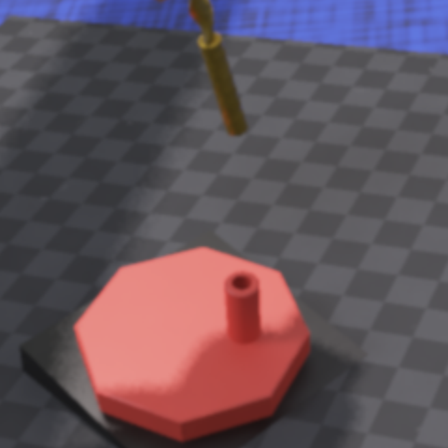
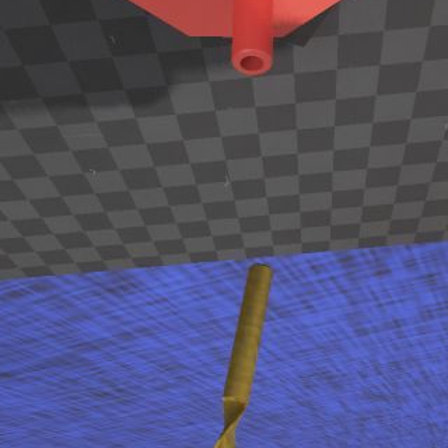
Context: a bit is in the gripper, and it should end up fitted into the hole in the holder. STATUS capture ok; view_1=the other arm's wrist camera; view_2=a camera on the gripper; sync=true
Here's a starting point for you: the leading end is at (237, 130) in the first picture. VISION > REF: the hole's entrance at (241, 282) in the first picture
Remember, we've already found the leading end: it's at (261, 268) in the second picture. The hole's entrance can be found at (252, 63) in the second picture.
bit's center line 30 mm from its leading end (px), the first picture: (203, 18)
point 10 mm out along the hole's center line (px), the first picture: (240, 251)
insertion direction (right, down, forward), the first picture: [-0.04, 0.70, 0.72]
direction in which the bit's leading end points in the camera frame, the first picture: [0.13, 0.61, 0.78]
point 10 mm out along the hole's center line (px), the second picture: (251, 107)
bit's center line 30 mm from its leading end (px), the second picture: (229, 431)
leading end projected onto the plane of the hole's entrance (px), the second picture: (263, 62)
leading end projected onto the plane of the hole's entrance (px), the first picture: (244, 275)

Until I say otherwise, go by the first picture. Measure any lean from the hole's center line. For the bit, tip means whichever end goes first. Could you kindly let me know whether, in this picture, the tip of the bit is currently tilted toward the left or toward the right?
The tip is tilted toward the right.

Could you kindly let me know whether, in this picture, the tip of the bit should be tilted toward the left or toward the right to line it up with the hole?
The tip should be tilted toward the left.

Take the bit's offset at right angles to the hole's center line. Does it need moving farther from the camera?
No.

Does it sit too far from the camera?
Yes.

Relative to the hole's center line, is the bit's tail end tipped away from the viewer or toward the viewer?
toward
